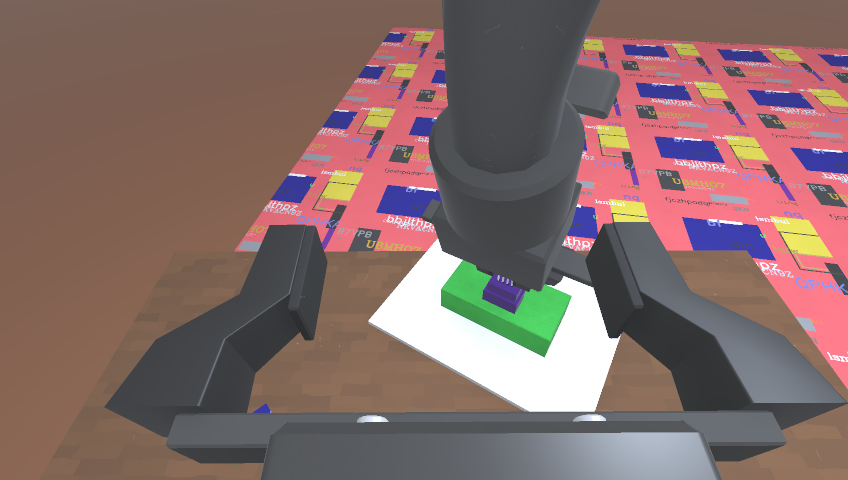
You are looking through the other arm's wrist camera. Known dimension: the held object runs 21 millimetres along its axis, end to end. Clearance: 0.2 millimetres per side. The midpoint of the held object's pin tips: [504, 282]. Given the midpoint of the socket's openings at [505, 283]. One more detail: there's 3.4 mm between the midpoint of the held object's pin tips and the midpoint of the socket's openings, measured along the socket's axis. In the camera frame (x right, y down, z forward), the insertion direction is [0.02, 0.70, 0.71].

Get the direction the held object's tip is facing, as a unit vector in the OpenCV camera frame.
[-0.01, 0.75, 0.66]

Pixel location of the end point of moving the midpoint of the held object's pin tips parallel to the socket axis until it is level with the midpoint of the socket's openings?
[504, 285]

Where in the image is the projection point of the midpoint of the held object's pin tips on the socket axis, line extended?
[506, 280]

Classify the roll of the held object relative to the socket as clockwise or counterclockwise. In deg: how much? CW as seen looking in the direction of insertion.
1° counterclockwise

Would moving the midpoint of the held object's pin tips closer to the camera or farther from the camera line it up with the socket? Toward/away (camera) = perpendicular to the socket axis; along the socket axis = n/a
farther
